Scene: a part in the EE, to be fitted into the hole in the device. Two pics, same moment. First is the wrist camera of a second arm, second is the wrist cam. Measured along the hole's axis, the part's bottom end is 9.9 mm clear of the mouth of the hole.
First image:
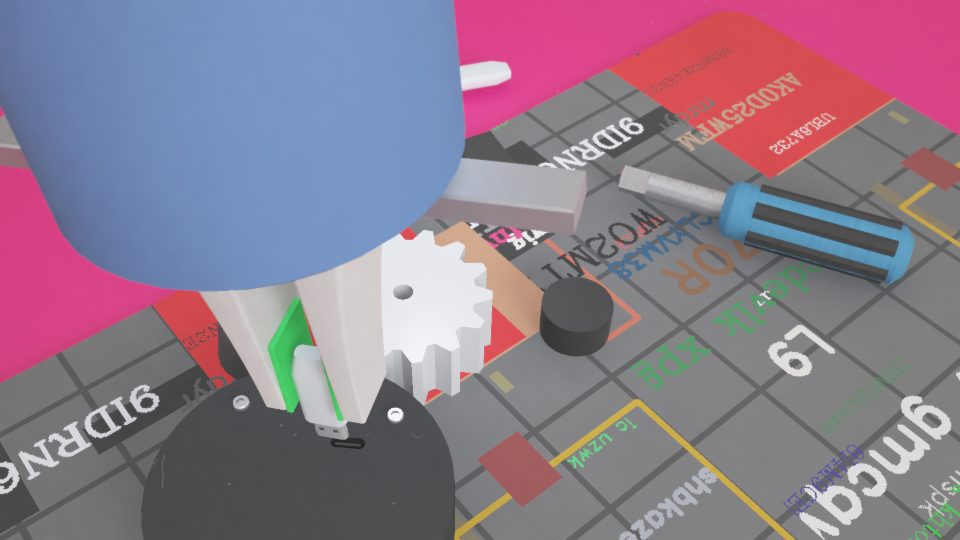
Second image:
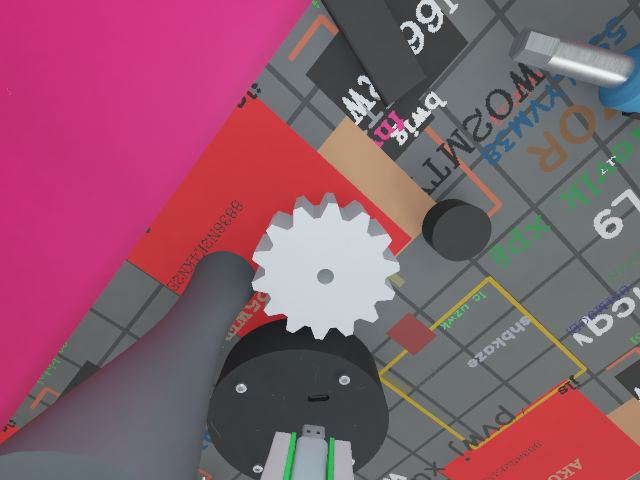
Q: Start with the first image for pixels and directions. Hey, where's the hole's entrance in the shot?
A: (347, 442)
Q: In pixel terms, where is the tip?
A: (332, 434)
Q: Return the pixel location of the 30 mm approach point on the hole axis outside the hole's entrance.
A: (337, 372)
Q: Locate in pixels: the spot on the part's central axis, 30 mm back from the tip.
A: (310, 352)
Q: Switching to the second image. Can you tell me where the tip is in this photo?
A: (314, 427)
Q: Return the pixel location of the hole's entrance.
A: (318, 398)
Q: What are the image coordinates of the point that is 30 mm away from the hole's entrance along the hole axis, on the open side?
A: (319, 472)
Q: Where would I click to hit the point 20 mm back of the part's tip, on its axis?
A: (308, 479)
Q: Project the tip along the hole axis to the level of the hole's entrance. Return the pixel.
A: (313, 406)
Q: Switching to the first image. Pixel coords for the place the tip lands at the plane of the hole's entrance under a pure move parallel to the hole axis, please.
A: (336, 455)
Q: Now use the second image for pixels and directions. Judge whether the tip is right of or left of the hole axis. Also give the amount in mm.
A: Left, 1.8 mm
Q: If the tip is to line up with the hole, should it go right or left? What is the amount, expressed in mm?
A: Right, 1.8 mm
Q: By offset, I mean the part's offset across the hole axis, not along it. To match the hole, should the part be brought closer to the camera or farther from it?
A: Closer
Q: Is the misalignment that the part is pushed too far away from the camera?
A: Yes
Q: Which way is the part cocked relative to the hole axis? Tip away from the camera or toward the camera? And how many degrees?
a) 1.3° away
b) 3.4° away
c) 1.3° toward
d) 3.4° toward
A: b
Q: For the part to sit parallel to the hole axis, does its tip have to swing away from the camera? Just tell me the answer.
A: No
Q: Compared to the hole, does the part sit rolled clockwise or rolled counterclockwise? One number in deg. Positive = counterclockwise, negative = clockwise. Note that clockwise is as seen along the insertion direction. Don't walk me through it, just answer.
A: -9.8
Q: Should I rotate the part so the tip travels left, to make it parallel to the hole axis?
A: Yes
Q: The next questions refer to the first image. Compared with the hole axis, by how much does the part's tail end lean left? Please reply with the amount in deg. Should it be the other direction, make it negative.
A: 3.8
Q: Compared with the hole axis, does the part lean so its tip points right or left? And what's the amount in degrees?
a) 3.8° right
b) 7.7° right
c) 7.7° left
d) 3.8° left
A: a
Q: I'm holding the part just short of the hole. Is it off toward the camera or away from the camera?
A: It's off toward the camera.
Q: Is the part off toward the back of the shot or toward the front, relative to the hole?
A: Toward the front
